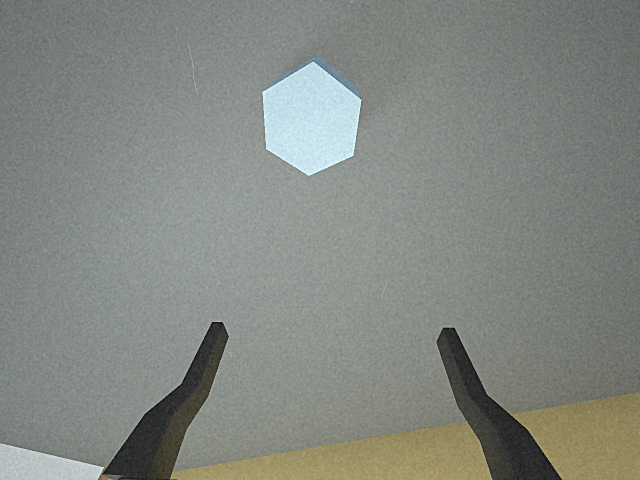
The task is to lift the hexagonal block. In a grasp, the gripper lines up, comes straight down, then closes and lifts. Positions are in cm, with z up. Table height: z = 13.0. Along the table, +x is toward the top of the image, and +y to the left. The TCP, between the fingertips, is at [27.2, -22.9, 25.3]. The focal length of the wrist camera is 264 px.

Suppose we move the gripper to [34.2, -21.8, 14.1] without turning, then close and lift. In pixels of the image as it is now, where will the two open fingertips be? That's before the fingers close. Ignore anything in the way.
[240, 109] and [395, 107]

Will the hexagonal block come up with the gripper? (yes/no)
yes
